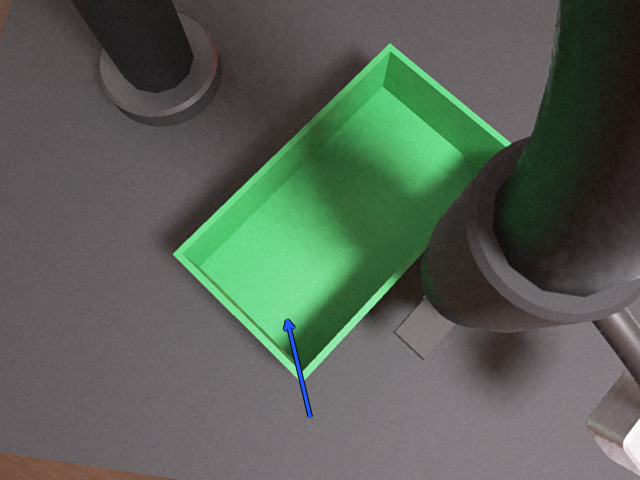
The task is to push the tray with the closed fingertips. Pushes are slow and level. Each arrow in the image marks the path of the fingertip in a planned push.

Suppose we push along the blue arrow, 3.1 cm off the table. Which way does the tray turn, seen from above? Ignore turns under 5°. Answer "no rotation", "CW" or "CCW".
CW
